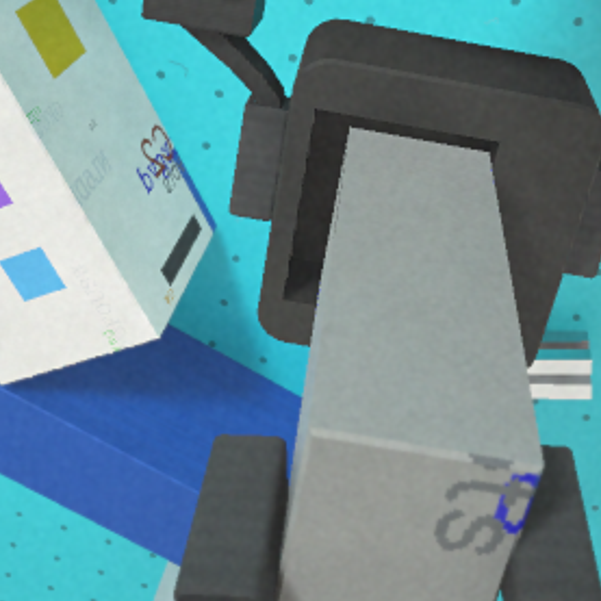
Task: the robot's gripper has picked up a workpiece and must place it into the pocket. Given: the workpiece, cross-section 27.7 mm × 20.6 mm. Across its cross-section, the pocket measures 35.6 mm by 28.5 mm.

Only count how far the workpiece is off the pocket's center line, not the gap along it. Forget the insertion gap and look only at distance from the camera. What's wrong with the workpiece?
Too close to the camera.
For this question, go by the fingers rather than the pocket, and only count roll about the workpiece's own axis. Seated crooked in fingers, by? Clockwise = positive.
+9.9°
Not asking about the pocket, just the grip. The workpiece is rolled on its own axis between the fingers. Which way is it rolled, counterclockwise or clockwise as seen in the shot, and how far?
Clockwise, 9.9°
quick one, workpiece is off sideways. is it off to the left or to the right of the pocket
to the right
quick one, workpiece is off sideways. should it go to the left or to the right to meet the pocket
to the left
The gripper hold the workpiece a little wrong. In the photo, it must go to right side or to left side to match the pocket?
Left side
